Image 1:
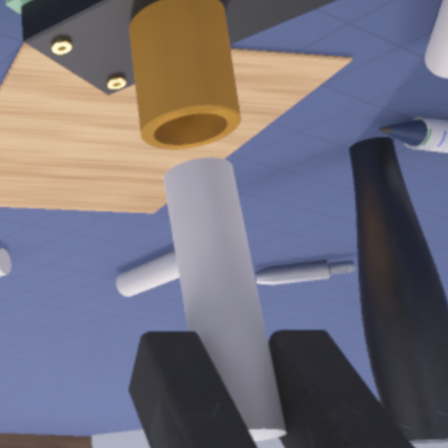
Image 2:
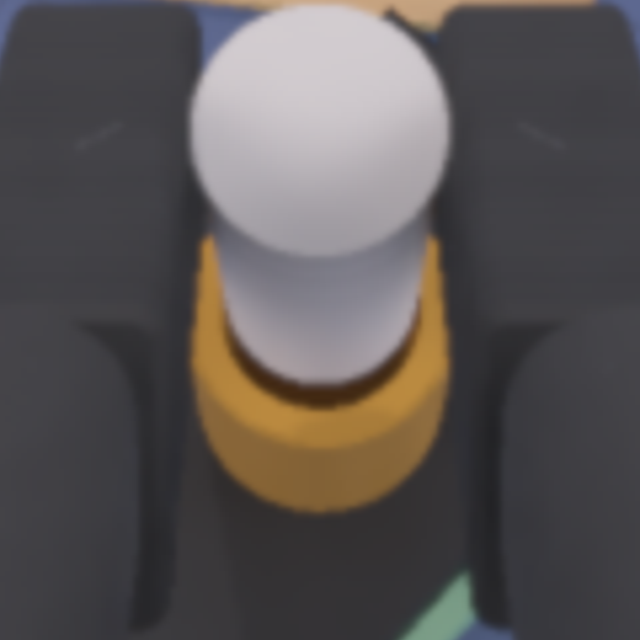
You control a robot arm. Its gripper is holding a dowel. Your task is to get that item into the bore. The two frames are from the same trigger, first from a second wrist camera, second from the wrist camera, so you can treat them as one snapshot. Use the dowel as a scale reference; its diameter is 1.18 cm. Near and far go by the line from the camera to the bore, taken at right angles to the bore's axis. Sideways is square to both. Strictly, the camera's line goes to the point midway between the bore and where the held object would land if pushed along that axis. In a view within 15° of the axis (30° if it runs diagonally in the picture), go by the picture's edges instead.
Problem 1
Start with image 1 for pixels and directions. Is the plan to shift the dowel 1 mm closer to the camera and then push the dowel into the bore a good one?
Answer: No. That move goes the wrong way. Tilt the dowel's back end 2.3 degrees left and 5.0 degrees farther from the camera, pivoting on its tip. Shift the dowel 1 mm farther from the camera. Then push it straight in.
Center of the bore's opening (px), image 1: [190, 130]
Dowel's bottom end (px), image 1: [197, 173]
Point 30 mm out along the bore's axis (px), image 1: [210, 285]
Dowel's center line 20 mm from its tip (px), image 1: [216, 275]
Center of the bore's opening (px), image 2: [320, 310]
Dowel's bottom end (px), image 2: [321, 286]
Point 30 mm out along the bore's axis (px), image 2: [320, 179]
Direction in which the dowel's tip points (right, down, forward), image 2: [0.00, 0.28, 0.96]
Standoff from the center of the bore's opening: 9 mm
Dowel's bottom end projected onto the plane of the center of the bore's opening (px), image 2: [321, 321]
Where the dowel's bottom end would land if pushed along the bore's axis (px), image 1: [191, 128]
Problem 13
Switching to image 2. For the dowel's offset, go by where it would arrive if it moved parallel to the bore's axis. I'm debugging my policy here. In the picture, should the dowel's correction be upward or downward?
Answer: Upward
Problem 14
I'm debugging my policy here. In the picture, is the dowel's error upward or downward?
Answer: Downward
